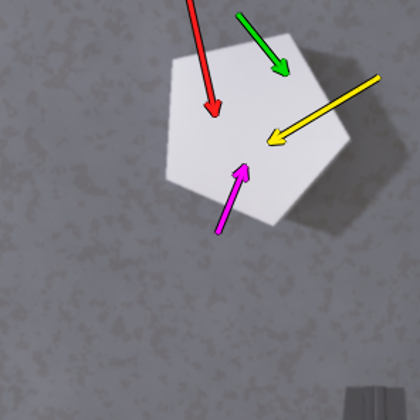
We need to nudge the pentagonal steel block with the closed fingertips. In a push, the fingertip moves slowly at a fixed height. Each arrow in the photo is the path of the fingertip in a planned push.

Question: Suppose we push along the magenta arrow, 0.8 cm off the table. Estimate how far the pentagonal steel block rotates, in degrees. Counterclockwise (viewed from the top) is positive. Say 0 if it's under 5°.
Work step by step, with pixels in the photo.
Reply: The push goes from (218, 232) to (244, 166).
In the photo, it goes mostly up.
The center of mass is at (256, 129).
The push's line passes through the center of mass.
Pushing up, through the center of mass, slides it with almost no turn.
Answer: 0
